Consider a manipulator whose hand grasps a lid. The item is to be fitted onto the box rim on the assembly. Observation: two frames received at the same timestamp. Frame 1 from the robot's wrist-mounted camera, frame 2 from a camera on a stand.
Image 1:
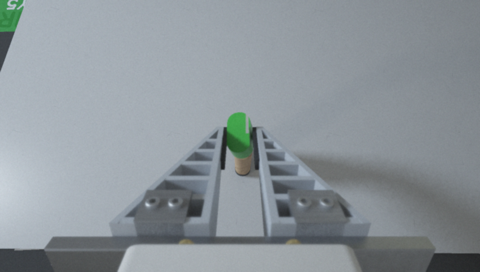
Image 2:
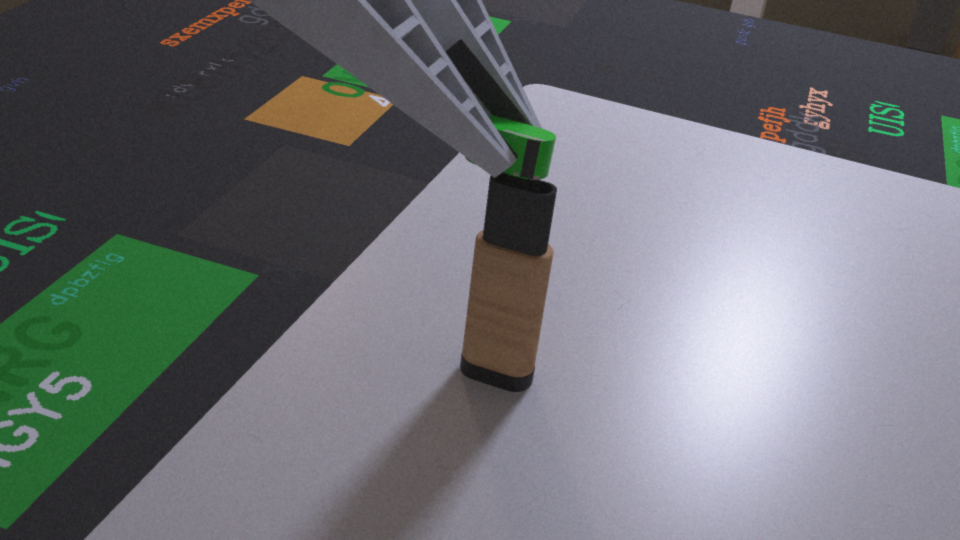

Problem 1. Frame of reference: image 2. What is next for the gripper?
Swing the lid's upper end 3° left and 10° towards the camera, pivoting on its leading end. Shift the lid 5.9 mm right and 2.8 mm towards the camera. Then slide it straight on.
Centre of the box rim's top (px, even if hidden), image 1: (243, 131)
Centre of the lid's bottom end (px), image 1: (241, 139)
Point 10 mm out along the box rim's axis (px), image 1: (243, 125)
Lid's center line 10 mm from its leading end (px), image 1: (239, 133)
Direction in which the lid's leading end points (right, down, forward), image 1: [0.18, 0.36, 0.91]
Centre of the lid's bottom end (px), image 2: (506, 166)
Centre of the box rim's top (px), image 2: (523, 182)
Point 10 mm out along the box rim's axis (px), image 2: (527, 153)
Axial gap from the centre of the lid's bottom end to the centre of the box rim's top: 3.5 mm
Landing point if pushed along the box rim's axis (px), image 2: (504, 176)
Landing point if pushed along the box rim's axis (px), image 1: (241, 140)
